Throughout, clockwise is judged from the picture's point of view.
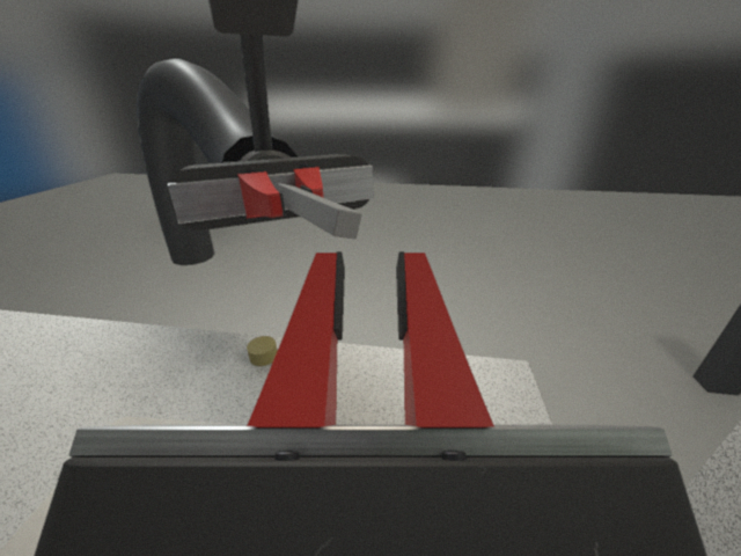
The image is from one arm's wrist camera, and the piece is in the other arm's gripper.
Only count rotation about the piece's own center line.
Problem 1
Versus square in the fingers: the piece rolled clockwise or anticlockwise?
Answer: Clockwise
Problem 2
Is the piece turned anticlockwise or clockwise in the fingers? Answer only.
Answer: Clockwise
